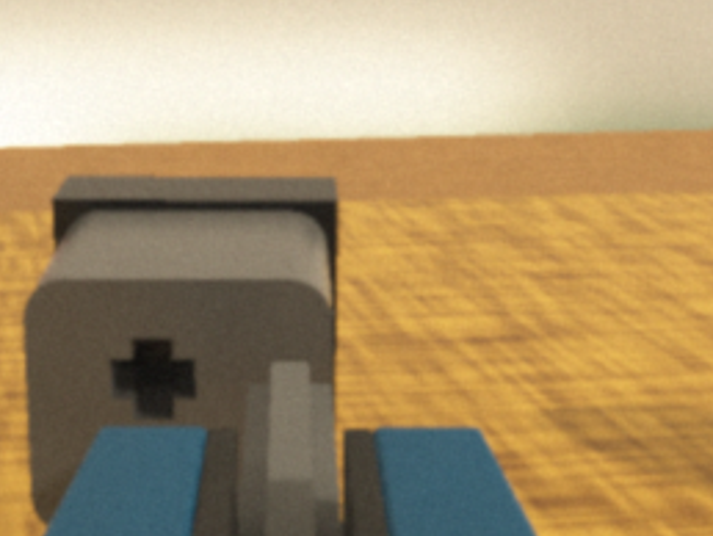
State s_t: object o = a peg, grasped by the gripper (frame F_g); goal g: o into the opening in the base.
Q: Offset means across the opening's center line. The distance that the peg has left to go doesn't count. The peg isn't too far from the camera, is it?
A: No, it isn't.

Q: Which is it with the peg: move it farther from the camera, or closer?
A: Move it farther from the camera, 2.1 mm.

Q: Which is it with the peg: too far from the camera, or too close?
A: Too close to the camera, 2.1 mm.

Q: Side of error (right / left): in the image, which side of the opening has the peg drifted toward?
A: Right
